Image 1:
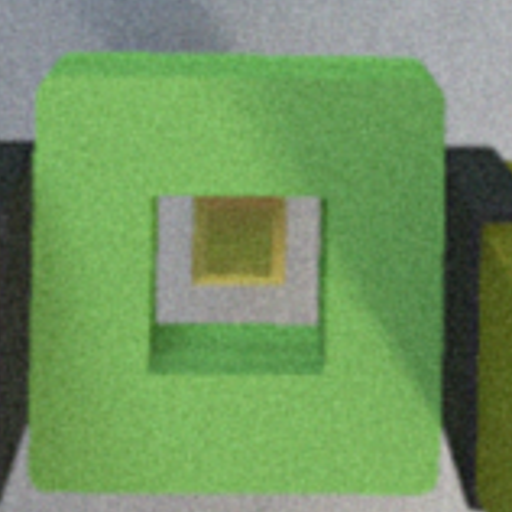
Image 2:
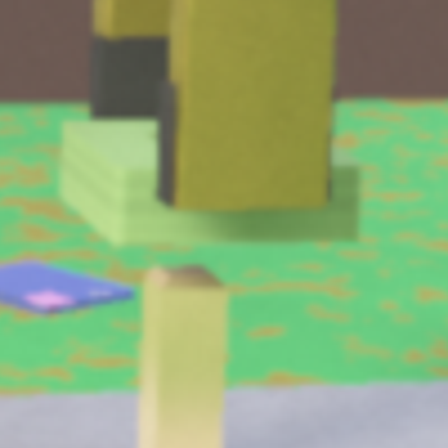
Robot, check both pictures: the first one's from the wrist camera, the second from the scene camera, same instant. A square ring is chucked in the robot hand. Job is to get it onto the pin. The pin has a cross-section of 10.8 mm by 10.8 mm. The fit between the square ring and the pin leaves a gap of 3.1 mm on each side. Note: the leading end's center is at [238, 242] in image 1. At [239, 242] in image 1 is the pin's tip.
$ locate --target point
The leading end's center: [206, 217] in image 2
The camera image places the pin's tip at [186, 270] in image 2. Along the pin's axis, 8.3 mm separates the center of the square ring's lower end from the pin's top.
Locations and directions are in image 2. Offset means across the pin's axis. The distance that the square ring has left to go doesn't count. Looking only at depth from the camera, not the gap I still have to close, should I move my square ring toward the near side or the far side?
Toward the near side.
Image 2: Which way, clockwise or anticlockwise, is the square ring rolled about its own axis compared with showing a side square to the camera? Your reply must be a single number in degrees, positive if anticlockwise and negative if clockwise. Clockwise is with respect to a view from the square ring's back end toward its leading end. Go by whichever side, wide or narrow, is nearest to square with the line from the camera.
15
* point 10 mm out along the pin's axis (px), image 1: [238, 275]
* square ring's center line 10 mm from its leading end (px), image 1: [238, 277]
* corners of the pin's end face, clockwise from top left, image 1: [206, 208], [272, 209], [271, 276], [205, 275]
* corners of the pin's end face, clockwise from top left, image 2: [157, 265], [203, 264], [215, 275], [169, 276]
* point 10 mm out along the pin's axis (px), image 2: [189, 208]
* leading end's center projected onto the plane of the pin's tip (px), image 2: [204, 270]
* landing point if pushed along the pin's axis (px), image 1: [238, 216]
